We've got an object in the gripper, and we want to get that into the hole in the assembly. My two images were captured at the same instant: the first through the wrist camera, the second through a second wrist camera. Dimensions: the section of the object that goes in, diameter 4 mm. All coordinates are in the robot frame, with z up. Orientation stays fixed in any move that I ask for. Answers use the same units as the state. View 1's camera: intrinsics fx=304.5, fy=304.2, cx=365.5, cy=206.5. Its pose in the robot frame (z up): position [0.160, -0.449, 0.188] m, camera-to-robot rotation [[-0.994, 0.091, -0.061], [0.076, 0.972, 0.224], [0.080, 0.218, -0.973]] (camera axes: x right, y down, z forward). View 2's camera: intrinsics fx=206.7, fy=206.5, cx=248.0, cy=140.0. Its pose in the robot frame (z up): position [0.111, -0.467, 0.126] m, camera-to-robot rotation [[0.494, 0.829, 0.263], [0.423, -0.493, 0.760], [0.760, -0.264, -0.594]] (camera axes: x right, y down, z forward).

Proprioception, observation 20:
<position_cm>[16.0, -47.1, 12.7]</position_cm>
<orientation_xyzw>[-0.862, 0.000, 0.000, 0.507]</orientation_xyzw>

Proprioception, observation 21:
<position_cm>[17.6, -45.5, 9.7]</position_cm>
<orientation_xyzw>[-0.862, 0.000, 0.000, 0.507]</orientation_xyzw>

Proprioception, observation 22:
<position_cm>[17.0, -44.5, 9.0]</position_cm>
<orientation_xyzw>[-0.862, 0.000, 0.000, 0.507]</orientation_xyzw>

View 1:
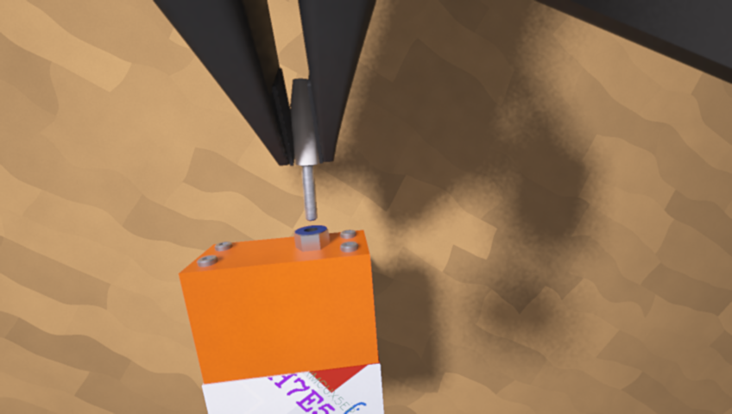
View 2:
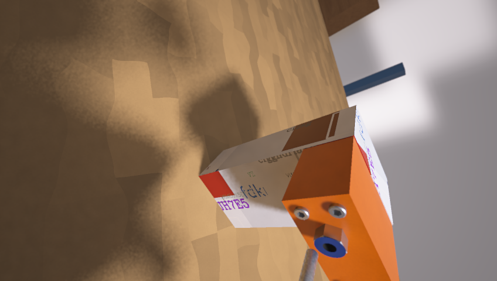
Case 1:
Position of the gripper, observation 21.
[17.6, -45.5, 9.7]
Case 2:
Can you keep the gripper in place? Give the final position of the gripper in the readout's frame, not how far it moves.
[17.0, -44.5, 9.0]
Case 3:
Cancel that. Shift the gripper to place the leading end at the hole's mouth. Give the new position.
[17.0, -44.3, 9.6]
